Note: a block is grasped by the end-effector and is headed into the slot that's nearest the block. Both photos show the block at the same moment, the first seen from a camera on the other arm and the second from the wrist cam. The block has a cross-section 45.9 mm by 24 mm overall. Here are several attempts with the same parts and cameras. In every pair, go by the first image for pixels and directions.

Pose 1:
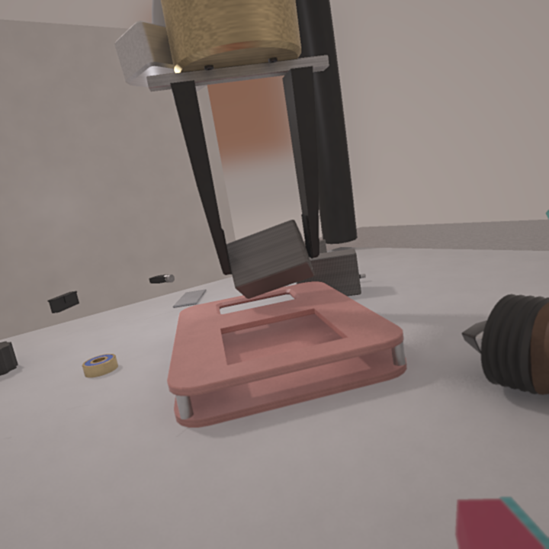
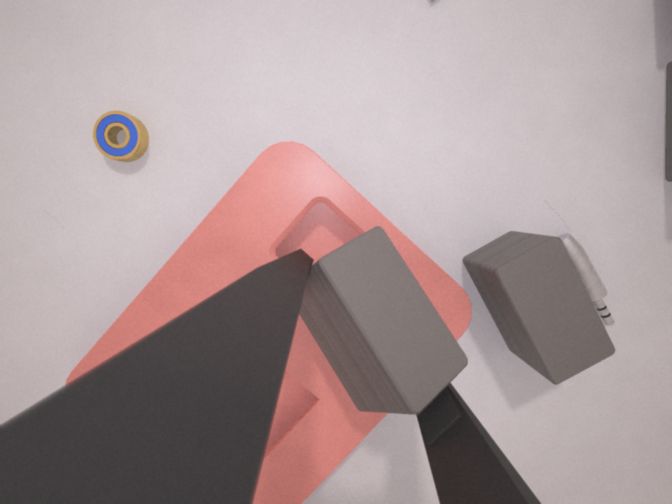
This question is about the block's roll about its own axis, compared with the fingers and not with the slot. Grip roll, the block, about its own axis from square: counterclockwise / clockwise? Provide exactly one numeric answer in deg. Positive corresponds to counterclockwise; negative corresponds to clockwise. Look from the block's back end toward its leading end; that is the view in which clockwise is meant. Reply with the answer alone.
-19

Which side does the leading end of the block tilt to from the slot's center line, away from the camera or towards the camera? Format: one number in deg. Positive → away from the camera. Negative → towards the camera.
-34

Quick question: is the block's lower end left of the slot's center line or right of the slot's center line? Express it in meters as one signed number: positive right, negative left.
0.0139

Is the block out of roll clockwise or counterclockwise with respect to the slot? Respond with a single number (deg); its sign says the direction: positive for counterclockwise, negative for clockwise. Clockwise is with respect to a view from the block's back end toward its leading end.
-19

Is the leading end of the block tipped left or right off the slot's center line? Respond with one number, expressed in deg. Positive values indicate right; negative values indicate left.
5

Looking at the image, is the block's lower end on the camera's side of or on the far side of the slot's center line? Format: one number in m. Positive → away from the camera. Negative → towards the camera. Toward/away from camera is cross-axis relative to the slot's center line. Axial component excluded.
-0.0117

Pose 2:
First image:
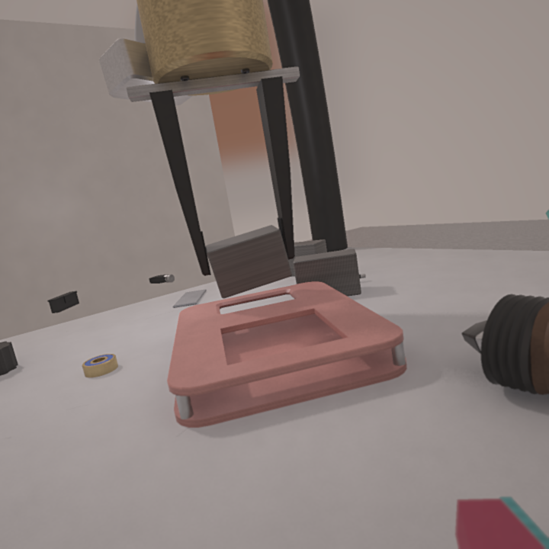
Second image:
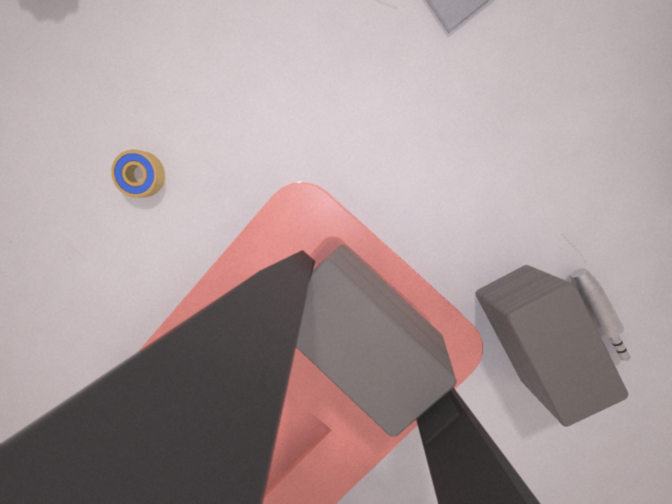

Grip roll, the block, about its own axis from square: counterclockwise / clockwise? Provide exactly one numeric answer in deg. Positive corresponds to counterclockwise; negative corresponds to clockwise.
0

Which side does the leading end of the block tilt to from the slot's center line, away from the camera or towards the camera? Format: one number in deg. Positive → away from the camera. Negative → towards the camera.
6

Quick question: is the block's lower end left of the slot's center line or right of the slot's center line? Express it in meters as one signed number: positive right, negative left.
0.0010

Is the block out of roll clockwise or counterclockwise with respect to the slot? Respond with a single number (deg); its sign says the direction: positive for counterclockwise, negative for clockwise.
0

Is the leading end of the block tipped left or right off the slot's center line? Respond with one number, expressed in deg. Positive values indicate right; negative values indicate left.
6

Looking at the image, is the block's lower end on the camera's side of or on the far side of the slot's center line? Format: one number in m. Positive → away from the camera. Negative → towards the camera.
0.0037

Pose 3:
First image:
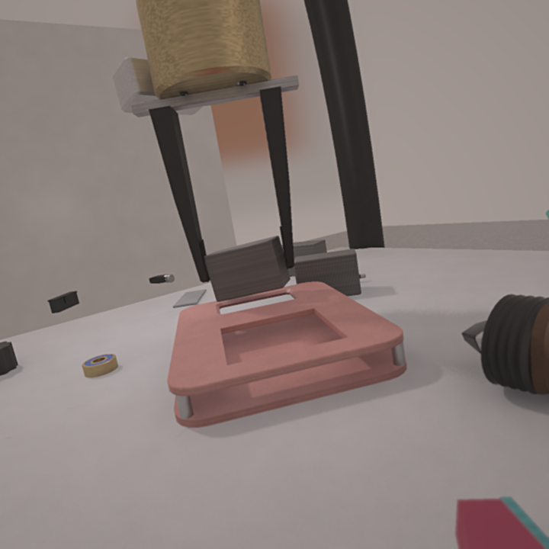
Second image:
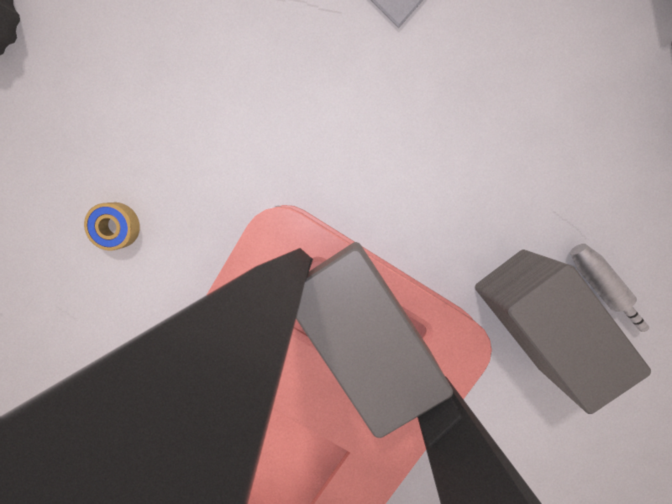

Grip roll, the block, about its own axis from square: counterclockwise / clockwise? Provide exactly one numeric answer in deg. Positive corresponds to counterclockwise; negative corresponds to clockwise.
-14

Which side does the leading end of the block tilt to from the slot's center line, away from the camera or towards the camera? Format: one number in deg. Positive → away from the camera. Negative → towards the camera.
-2

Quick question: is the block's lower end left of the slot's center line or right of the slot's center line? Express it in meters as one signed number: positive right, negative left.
-0.0004

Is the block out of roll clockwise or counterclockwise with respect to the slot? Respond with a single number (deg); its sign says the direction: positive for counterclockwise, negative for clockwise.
-24

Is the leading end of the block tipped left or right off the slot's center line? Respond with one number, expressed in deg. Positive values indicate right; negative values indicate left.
5

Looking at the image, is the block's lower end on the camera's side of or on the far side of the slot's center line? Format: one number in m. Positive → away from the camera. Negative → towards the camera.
0.0064

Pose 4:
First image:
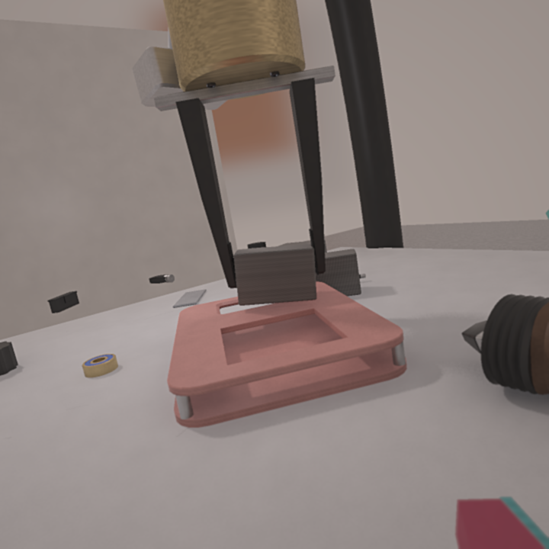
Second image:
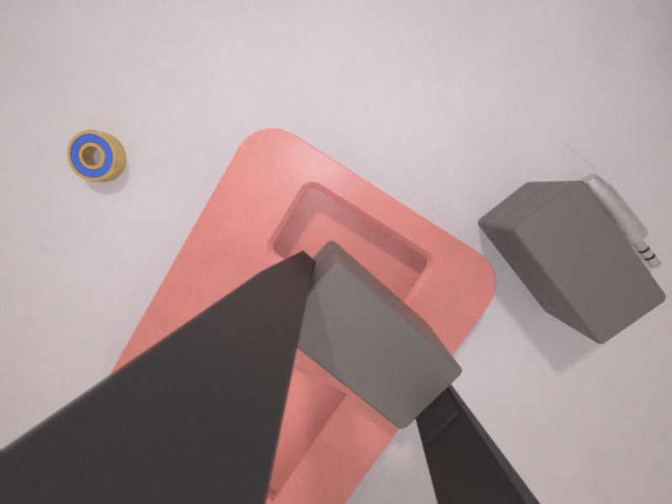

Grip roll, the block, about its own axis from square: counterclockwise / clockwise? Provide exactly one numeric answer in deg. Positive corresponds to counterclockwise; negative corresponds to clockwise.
0

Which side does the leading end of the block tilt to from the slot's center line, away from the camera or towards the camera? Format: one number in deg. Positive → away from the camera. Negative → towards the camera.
0

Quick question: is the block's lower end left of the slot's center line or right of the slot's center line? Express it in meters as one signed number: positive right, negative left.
0.0130

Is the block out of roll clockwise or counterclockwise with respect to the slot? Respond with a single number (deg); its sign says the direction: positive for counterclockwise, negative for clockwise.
-10

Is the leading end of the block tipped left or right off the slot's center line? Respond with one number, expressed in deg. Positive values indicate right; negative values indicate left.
-5

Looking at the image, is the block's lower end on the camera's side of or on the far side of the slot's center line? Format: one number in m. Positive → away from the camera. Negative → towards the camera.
-0.0119

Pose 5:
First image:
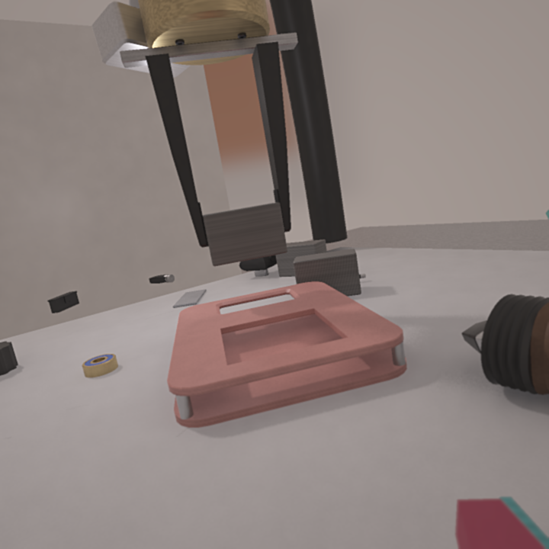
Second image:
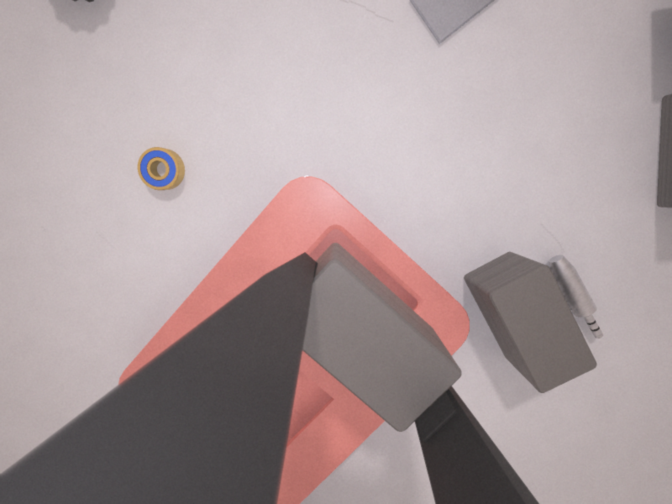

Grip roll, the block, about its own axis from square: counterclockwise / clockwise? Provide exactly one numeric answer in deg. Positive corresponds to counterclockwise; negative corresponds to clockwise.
0

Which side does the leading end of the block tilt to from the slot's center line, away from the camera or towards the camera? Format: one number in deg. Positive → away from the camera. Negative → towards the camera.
0

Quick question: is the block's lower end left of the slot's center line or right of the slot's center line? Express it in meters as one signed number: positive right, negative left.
0.0000

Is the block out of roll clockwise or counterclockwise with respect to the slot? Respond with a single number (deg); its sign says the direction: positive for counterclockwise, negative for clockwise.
0

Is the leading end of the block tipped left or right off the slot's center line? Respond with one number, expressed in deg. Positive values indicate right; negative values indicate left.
0

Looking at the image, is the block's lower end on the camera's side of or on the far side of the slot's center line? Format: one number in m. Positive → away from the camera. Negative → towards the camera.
0.0000

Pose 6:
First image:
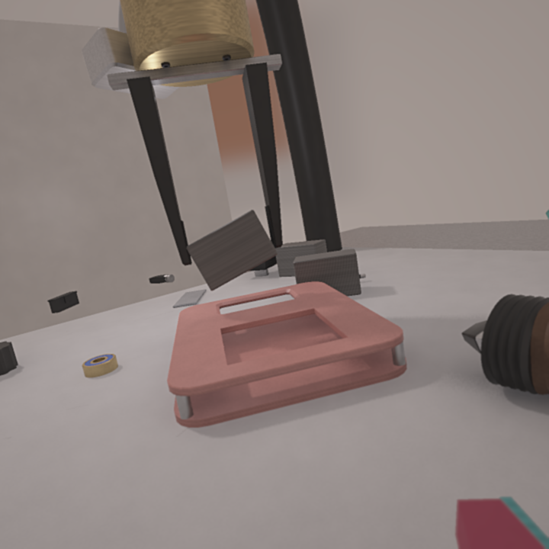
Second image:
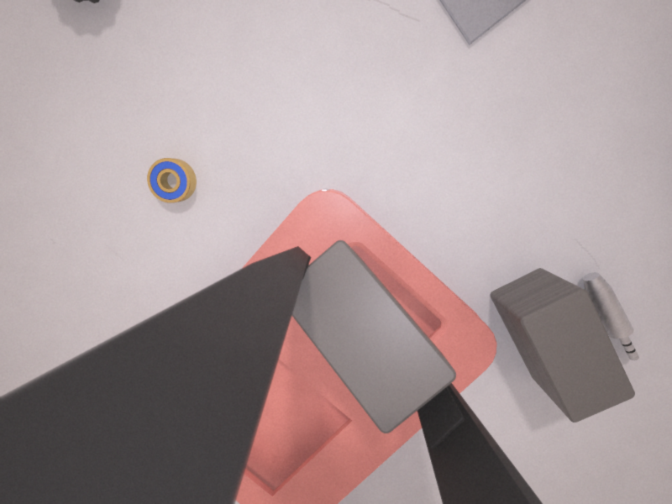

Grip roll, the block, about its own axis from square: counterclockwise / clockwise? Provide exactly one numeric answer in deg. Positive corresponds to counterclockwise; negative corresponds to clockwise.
-8

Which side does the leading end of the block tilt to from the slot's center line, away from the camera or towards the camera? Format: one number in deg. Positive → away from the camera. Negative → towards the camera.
-7

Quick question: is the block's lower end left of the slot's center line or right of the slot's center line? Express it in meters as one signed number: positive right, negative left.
-0.0038

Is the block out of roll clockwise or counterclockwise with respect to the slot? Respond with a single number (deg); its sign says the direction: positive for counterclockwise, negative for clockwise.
-6

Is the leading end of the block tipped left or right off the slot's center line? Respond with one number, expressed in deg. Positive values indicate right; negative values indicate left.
19

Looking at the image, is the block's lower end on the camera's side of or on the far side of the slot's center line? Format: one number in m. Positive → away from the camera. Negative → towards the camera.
-0.0016
